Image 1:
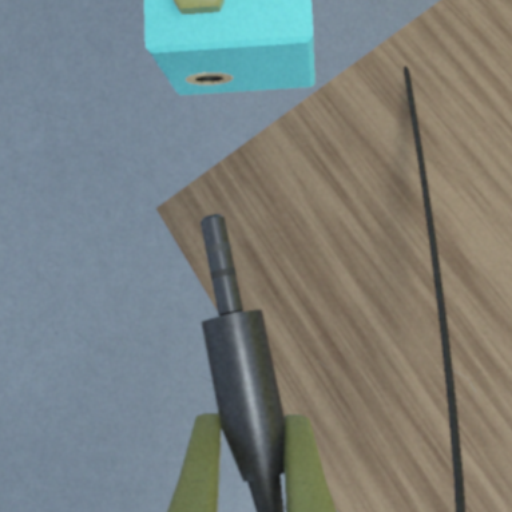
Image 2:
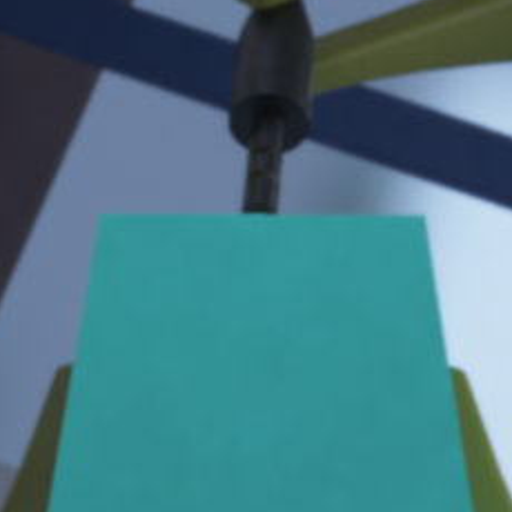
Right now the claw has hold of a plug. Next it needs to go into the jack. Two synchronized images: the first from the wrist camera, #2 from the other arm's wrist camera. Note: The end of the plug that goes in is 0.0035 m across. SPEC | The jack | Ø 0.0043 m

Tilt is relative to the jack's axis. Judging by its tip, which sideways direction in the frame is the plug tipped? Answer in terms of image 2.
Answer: Left
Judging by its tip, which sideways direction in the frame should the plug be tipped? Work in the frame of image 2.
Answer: Right
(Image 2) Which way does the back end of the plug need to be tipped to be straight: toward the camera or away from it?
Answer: The back end needs to be tipped away from the camera.
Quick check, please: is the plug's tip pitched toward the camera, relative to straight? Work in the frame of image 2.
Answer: No
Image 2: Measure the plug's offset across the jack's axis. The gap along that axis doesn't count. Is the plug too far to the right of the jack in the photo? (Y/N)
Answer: Y
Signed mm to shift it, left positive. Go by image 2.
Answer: 2.8 mm
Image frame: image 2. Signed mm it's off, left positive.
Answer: -2.8 mm
